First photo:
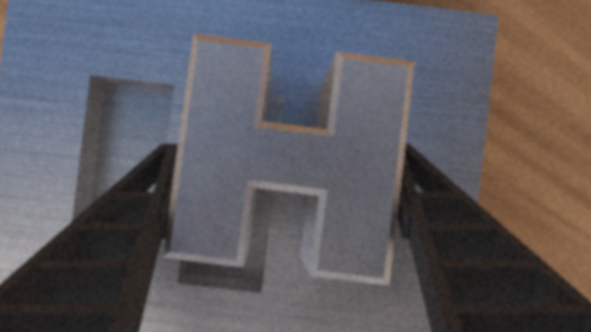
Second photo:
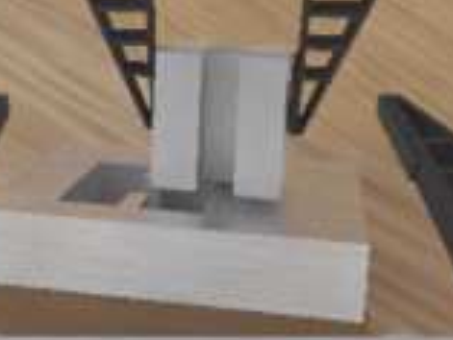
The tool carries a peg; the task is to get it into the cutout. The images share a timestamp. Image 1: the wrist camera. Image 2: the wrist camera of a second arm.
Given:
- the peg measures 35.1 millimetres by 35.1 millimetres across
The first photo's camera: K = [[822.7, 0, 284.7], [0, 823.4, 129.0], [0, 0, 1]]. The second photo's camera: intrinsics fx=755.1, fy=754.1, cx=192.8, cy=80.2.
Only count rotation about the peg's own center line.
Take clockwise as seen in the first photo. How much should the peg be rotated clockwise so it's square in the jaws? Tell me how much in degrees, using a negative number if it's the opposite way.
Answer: -7
